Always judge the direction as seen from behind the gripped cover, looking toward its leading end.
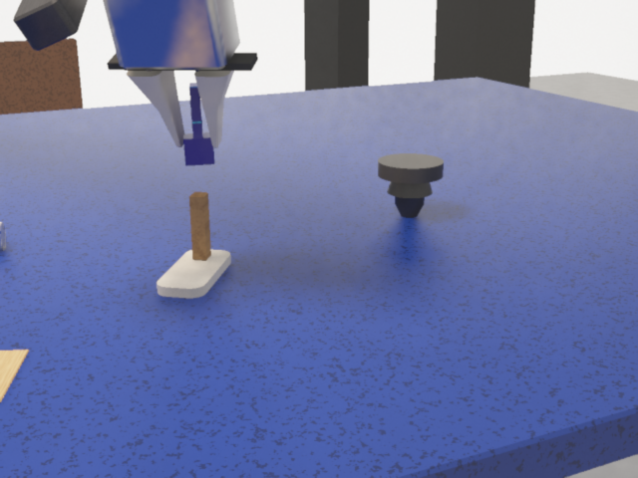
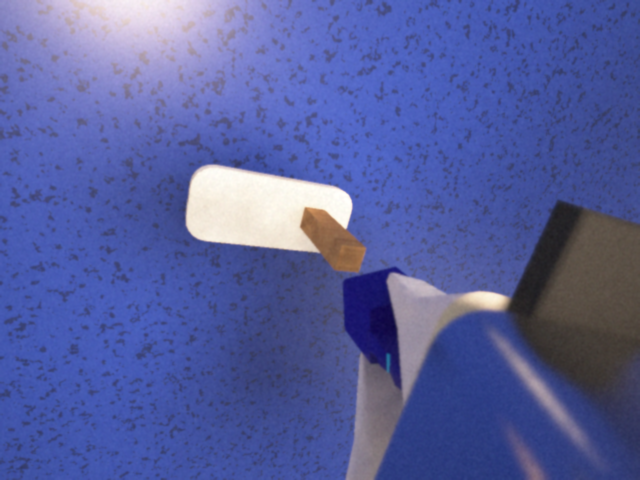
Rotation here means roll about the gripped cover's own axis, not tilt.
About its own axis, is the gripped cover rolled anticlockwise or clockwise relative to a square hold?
anticlockwise

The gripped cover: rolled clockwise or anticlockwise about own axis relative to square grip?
anticlockwise
